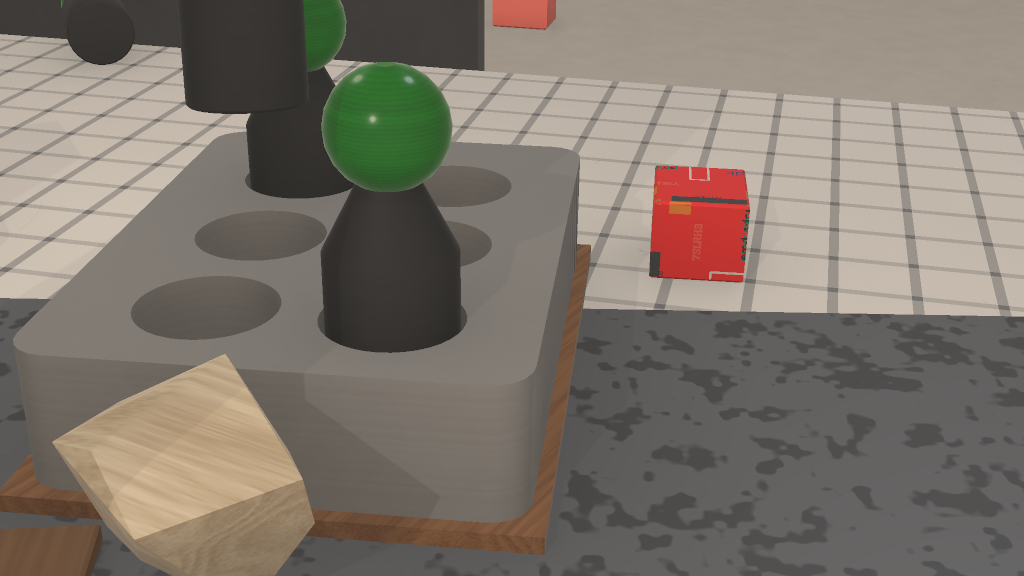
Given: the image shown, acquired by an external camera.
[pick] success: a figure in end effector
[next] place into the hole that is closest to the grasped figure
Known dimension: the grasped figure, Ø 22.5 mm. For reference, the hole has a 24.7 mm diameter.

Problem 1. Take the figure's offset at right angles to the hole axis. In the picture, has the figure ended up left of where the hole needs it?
Yes
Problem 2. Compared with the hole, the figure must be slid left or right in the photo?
Right
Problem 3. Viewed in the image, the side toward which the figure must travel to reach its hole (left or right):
Right
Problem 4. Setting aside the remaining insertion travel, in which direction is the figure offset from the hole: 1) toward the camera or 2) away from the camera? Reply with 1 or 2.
2
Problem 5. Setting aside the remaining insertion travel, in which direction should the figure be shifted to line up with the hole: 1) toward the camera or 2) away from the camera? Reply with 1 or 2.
1
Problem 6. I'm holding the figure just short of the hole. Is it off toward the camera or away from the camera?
It's off away from the camera.
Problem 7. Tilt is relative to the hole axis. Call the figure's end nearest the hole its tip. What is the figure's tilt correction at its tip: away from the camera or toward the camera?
The tip needs 7° away from the camera.
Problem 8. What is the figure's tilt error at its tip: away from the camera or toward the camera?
The tip is off by 7° toward the camera.
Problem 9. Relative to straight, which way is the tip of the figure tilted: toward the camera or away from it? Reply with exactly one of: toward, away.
toward
